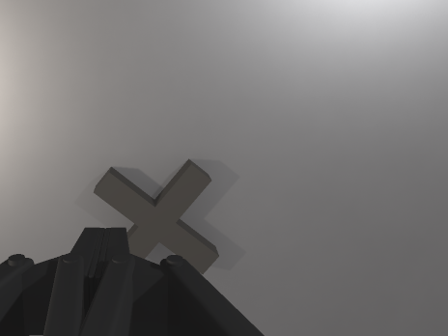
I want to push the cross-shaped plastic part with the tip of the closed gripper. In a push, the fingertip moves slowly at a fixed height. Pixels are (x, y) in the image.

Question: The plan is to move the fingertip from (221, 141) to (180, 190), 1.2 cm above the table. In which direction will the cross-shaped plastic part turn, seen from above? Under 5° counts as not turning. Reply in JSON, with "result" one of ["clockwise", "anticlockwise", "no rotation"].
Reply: {"result": "no rotation"}
